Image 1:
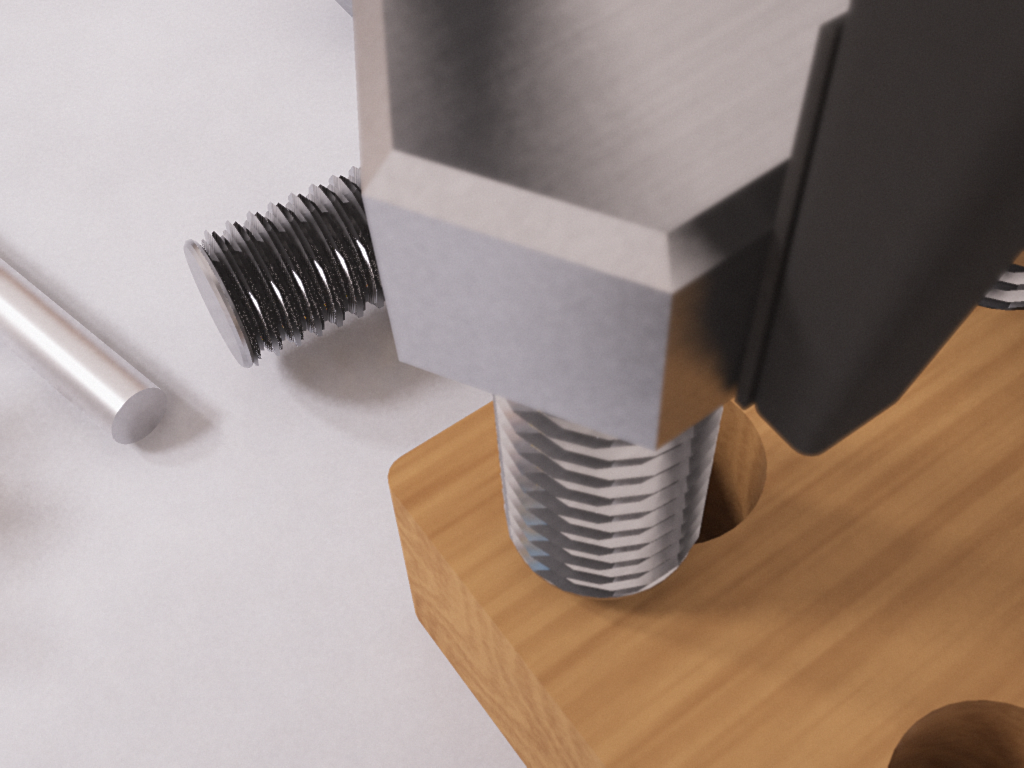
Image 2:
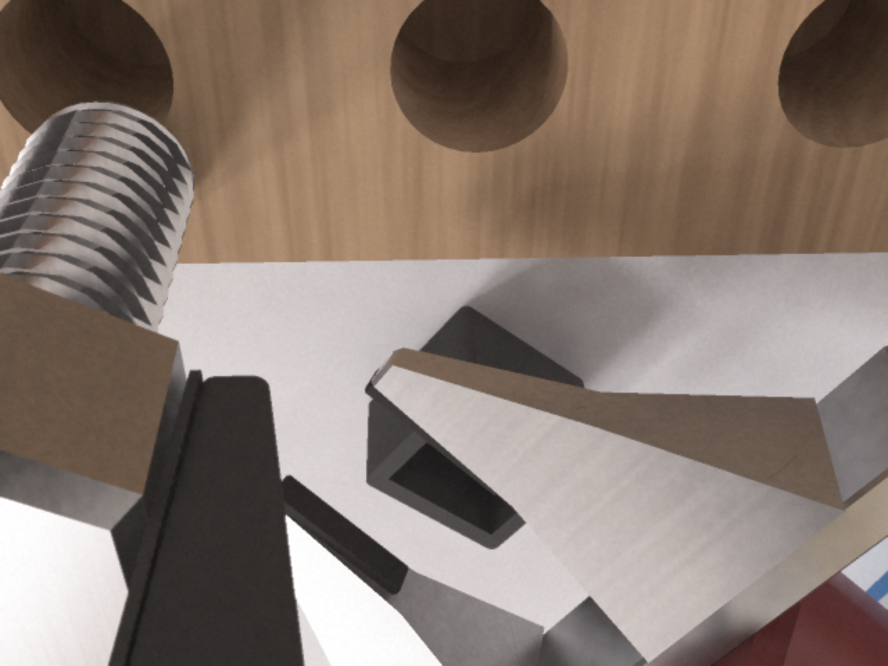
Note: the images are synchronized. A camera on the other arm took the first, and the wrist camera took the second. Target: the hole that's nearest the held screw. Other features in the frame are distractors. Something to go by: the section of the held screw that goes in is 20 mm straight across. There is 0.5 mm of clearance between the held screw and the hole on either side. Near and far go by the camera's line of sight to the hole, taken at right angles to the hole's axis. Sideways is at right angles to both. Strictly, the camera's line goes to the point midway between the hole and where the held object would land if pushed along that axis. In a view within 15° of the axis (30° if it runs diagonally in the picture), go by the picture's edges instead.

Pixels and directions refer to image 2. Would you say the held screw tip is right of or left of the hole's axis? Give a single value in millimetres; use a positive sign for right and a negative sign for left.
8.5

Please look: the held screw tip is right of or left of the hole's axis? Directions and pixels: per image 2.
right

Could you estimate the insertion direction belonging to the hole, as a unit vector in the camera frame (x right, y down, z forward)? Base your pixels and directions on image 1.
[0.02, 0.58, 0.82]

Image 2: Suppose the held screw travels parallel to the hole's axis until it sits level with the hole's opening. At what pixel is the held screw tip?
[119, 160]

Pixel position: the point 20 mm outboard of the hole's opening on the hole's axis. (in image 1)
[685, 346]

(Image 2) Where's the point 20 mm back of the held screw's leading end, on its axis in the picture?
[75, 266]

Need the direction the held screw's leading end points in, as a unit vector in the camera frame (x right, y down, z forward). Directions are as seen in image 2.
[-0.06, -0.62, 0.79]

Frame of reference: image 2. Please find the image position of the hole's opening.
[81, 74]

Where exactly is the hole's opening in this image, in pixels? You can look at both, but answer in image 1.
[667, 458]

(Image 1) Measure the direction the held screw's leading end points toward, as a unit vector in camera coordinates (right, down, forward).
[0.04, 0.54, 0.84]

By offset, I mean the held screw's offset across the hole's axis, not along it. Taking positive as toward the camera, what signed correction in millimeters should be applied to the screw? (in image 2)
+7.4 mm

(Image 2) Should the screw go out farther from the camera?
No

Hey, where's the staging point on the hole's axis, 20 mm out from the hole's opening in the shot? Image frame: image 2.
[29, 148]

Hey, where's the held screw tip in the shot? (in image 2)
[113, 172]

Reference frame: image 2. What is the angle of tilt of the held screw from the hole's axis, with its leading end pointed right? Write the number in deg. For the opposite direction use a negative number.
-2.6

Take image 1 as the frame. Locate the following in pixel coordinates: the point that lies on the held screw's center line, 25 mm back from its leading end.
[607, 379]

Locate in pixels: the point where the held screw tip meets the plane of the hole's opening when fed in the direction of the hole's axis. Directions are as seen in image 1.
[601, 528]

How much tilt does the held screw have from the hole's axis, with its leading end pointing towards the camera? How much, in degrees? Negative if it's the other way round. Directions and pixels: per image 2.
1.3

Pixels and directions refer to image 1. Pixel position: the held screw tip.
[602, 513]
